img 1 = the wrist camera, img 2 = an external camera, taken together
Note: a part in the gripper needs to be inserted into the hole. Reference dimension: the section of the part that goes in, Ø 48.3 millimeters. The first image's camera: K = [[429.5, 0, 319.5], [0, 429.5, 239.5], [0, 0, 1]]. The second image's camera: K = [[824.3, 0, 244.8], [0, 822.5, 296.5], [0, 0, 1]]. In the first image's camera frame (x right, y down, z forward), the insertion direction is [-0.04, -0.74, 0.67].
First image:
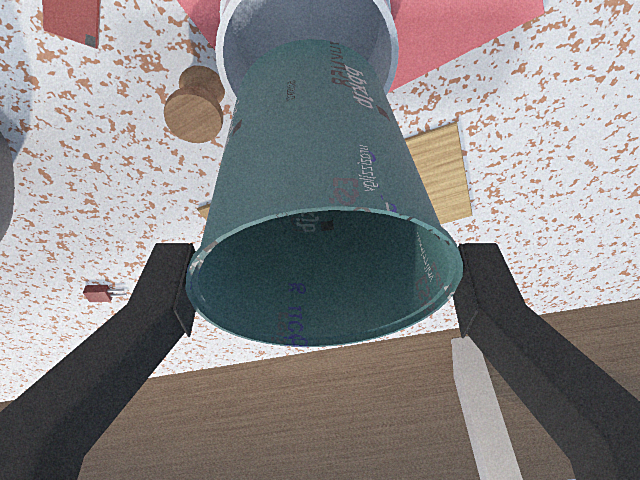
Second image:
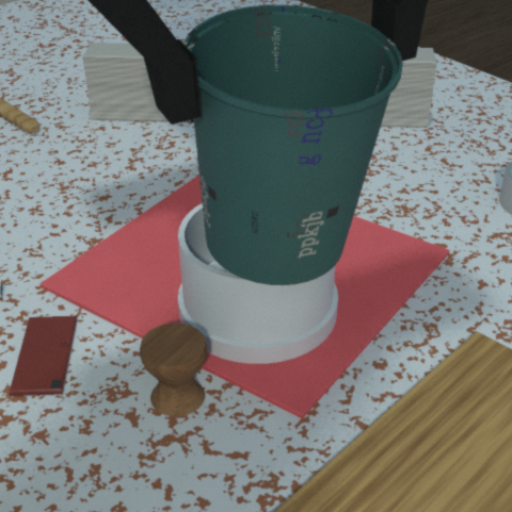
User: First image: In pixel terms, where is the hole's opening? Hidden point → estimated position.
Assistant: (308, 64)

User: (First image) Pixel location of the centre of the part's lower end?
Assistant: (310, 109)

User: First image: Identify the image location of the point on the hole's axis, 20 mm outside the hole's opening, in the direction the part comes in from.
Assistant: (309, 96)

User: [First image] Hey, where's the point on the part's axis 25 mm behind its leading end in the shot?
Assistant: (314, 161)

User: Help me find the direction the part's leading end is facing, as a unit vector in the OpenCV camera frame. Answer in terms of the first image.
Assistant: [-0.06, -0.81, 0.59]

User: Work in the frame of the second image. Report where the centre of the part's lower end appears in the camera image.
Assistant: (274, 238)

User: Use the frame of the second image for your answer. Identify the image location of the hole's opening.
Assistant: (257, 231)

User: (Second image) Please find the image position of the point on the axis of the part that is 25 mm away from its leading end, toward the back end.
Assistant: (280, 180)

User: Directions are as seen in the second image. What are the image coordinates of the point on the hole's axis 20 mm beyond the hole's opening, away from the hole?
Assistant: (257, 184)

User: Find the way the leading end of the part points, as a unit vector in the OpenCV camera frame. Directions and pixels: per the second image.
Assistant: [-0.05, 0.72, 0.69]

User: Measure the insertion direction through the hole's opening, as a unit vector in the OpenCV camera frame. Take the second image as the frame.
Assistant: [0.01, 0.78, 0.63]

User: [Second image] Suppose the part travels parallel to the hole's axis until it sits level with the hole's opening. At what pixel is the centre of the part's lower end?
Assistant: (274, 249)

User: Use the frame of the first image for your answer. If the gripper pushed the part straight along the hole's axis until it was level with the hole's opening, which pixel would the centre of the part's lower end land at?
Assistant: (310, 101)

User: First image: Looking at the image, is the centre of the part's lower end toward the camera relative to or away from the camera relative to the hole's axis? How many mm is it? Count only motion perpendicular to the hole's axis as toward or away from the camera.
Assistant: 13.0 mm away

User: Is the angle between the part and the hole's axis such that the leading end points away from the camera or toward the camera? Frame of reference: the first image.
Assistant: toward

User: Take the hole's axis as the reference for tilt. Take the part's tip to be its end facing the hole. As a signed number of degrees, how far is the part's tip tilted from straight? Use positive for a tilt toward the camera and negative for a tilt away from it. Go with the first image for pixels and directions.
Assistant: +6°

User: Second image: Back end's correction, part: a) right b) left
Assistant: b

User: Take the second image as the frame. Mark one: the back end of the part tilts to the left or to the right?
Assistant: right
